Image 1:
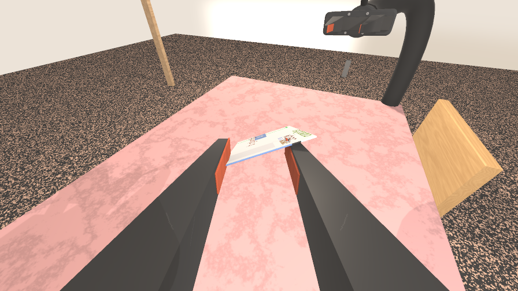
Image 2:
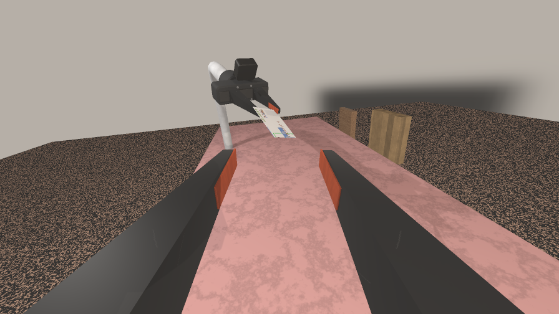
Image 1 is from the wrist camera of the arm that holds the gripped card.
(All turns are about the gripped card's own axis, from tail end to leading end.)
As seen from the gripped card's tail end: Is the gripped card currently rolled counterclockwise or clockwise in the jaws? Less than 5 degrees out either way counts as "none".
Counterclockwise
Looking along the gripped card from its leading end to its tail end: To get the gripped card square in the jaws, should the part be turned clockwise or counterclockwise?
Counterclockwise
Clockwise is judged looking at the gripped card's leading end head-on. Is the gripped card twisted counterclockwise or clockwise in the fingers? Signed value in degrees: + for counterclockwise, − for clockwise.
-19
